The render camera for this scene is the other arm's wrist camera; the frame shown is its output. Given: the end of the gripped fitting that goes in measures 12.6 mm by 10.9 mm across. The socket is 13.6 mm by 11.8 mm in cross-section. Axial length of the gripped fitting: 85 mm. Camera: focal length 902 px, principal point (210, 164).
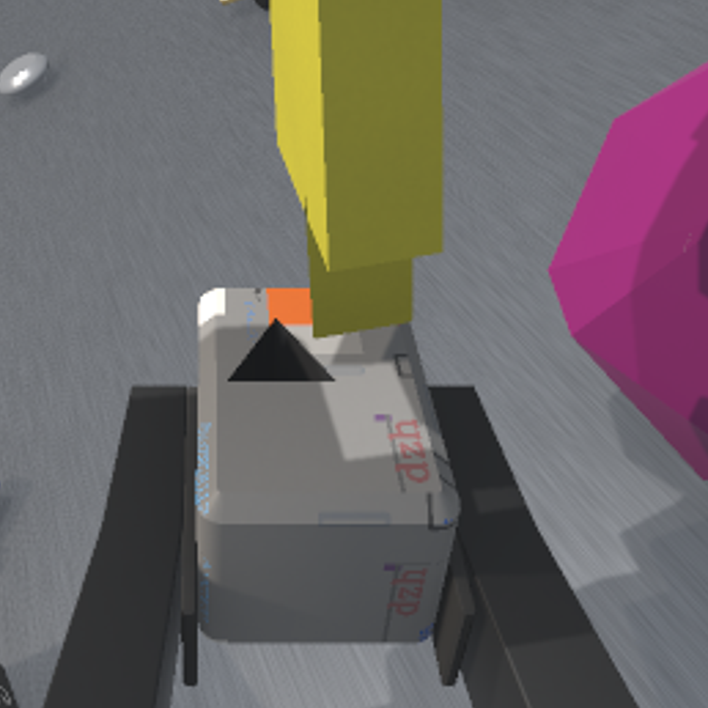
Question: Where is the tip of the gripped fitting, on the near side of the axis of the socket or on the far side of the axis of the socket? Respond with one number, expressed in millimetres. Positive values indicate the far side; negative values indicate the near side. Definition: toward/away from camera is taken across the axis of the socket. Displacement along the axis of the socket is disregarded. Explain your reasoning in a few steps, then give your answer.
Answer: Leading end at (355, 312), socket at (279, 358)
Gap along the axis ≈ 4.7 mm
Pushed straight in, it lands at (352, 340)
Its miss has a component of 26.3 px to the far side
Scale that way ≈ 5.41 px/mm
Offset = 26.3 / 5.41 = 4.9 mm
So: +4.9
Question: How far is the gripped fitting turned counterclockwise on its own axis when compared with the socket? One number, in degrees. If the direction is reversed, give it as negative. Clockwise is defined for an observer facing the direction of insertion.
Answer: +8
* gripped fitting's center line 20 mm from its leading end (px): (351, 181)
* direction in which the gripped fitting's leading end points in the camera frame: [0.11, 0.84, 0.52]
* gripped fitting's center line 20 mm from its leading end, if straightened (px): (370, 181)
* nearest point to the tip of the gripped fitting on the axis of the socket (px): (281, 330)
